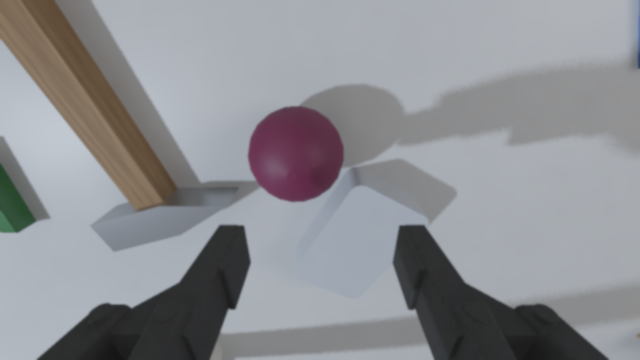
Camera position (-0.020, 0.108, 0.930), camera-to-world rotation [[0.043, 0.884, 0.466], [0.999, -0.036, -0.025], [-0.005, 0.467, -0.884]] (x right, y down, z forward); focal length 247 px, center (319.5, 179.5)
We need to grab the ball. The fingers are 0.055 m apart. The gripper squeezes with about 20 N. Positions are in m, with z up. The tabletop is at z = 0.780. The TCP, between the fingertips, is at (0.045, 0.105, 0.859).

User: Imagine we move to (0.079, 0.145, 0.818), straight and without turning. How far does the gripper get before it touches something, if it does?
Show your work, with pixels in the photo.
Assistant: Path of the gripper's tip: (321, 244) to (391, 237)
Height above the table: 0.079 m to 0.038 m
Nothing is in the way.
Answer: All the way

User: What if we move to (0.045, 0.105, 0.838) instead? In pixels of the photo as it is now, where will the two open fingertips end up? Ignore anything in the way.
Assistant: (260, 211) and (382, 211)

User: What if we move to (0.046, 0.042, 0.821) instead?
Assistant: (148, 197) and (253, 197)
